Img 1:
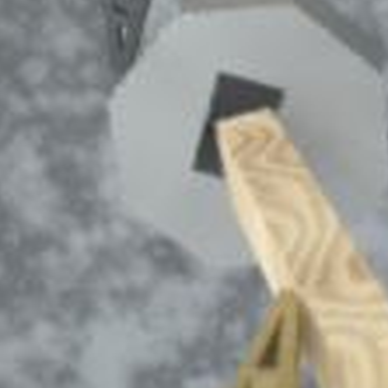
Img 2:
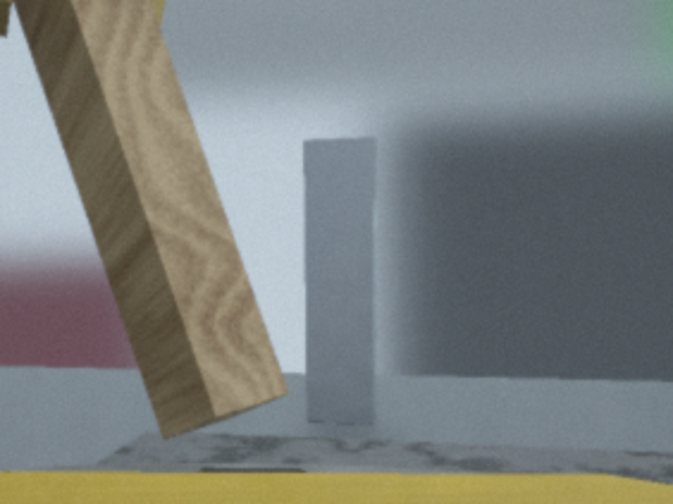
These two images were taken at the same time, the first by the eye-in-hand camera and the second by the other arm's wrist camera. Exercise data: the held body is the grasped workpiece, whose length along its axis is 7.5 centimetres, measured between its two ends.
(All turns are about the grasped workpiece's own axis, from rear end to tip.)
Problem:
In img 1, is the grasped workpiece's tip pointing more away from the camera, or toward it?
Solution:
away
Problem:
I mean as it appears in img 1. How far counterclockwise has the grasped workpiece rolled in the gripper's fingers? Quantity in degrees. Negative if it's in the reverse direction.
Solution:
+7
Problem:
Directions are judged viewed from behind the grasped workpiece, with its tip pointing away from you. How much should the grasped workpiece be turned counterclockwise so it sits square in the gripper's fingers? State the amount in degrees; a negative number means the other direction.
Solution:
-7
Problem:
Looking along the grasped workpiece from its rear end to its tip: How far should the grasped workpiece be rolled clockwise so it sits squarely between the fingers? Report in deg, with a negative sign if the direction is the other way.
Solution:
+7
